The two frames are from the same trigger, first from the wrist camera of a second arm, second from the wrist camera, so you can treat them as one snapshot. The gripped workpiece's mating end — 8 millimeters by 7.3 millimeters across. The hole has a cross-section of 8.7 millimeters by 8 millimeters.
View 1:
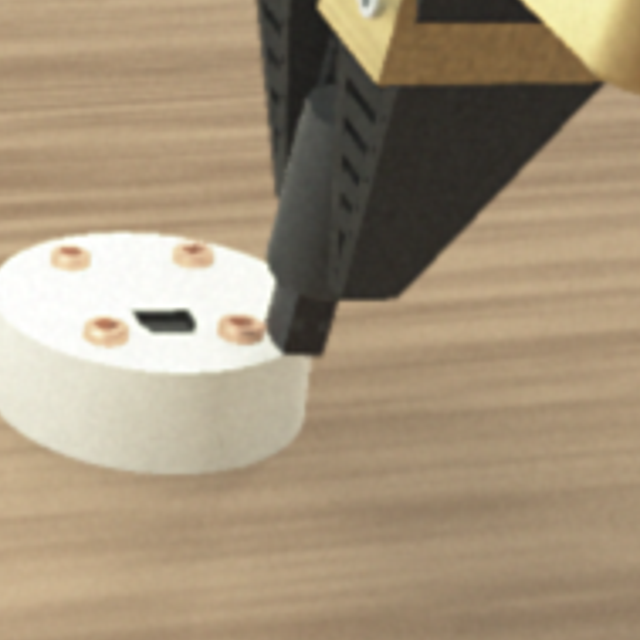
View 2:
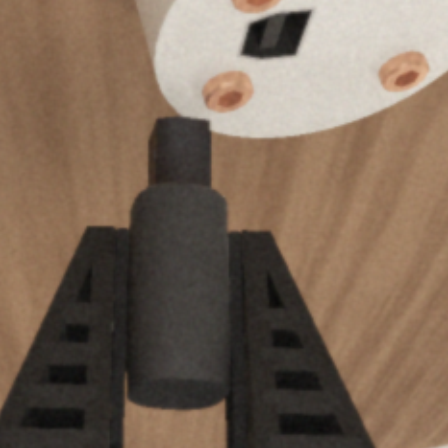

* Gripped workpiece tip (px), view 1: (296, 340)
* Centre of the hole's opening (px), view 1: (166, 321)
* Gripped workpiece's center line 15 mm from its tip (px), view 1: (320, 255)
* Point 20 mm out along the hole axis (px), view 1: (177, 196)
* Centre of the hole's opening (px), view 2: (274, 36)
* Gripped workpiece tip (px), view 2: (178, 131)
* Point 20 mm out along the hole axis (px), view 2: (319, 165)
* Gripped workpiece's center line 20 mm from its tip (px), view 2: (177, 259)
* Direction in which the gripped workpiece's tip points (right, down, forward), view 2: [0.02, -0.91, 0.41]
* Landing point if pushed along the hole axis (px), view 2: (174, 118)
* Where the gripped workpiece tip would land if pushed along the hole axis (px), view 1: (295, 354)
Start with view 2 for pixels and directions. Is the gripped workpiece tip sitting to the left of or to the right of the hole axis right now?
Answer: Left
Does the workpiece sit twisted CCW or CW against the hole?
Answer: It sits twisted 6° CW.
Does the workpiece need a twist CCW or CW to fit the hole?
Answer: It needs a 6° twist CCW.
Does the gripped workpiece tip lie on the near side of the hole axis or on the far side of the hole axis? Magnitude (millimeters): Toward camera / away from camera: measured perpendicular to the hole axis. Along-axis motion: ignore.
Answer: 10.7 mm to the far side
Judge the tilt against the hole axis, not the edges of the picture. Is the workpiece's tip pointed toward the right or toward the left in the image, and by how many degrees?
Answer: Toward the right, 13°
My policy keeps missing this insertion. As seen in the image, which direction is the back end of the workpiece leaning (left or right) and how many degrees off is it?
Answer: Left, 13 degrees
